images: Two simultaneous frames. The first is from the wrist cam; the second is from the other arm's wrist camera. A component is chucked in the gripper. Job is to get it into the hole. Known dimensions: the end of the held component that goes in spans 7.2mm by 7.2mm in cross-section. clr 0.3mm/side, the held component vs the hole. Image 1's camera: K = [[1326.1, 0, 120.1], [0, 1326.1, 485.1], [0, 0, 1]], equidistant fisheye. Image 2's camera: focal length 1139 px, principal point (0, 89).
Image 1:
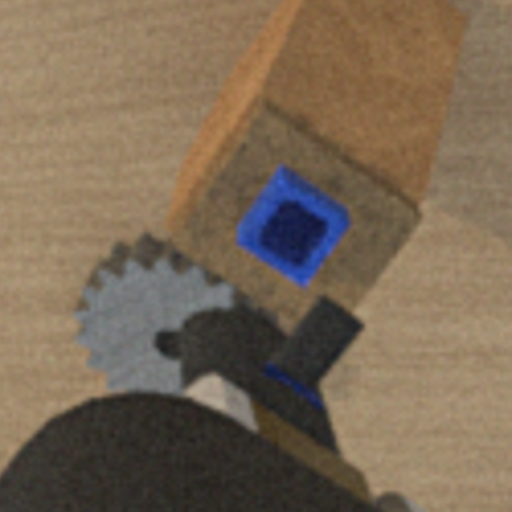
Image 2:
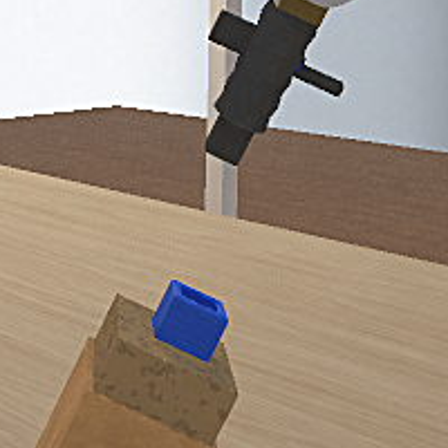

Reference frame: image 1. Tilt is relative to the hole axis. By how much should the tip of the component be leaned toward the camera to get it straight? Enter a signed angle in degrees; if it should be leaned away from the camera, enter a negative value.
-4°
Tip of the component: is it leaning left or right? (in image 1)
Left.
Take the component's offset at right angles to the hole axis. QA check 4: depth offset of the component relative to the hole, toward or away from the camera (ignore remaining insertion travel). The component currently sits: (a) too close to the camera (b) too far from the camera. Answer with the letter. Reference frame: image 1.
b
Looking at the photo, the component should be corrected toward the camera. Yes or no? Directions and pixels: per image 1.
Yes
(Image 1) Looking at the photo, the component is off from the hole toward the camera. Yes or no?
No
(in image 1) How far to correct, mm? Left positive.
-7.1 mm
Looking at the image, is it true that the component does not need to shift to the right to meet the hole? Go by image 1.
No
